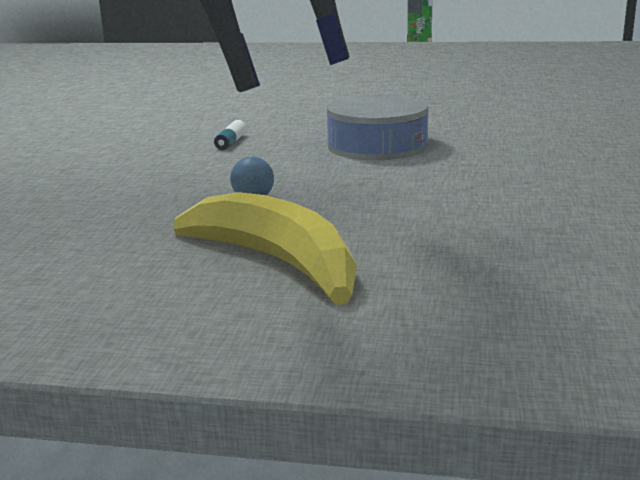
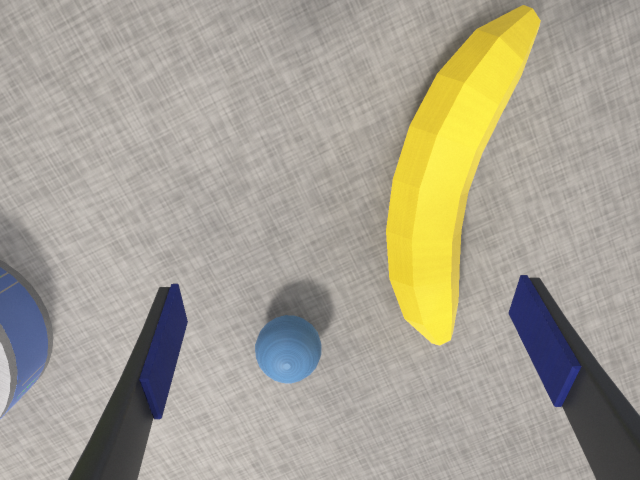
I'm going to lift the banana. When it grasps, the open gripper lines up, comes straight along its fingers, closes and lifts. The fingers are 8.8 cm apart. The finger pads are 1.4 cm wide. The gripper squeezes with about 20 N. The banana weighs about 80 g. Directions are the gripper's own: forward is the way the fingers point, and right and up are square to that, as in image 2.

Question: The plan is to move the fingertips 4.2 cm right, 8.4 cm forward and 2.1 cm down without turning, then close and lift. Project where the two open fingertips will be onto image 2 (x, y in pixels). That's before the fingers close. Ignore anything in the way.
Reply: [328, 201] and [528, 196]

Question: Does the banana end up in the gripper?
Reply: Yes.

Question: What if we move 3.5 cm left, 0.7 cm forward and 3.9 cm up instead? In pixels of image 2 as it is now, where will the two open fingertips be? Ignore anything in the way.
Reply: [3, 157] and [392, 150]

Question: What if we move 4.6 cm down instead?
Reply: [209, 406] and [480, 398]
